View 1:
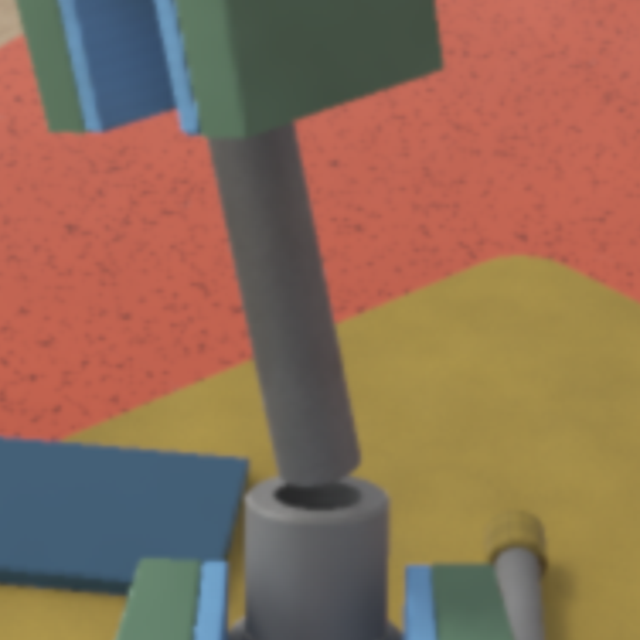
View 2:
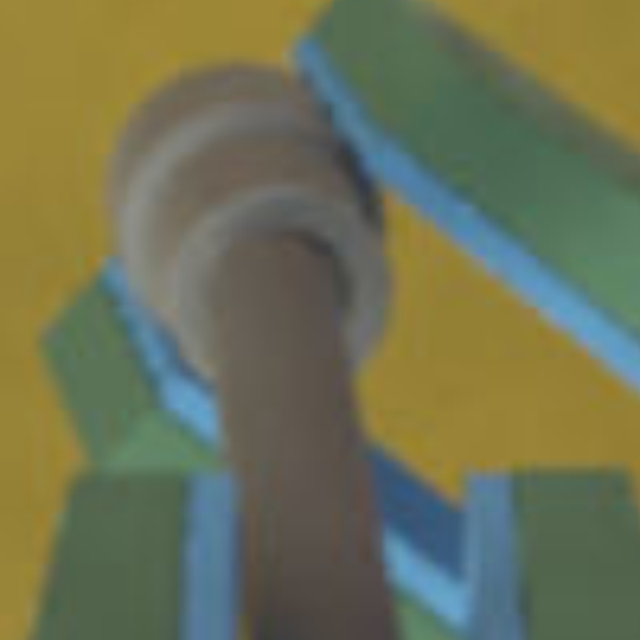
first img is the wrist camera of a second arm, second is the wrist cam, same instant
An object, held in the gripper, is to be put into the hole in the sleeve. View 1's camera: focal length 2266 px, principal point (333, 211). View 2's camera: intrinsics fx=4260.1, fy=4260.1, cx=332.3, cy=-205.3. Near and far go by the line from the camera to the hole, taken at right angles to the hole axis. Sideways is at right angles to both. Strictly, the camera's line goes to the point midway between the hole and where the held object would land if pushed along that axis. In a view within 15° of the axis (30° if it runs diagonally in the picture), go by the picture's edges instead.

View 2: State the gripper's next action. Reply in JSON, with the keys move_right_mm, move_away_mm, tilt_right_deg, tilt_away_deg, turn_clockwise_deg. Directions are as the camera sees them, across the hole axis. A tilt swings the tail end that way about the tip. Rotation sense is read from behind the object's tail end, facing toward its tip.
{"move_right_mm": 0.5, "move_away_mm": 1.3, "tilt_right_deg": 7, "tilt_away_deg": -11, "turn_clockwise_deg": 0}
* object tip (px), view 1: (319, 465)
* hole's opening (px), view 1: (318, 495)
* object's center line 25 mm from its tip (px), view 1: (264, 195)
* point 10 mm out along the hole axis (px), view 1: (319, 382)
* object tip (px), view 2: (269, 292)
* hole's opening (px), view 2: (281, 298)
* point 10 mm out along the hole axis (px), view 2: (305, 353)
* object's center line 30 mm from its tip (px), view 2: (319, 611)
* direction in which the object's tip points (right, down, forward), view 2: [-0.09, -0.39, 0.91]
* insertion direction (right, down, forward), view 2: [-0.14, -0.17, 0.98]
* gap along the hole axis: 2 mm
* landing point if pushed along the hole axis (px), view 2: (264, 281)
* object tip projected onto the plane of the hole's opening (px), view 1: (319, 489)

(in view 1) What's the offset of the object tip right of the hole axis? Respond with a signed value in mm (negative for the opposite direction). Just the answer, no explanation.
0
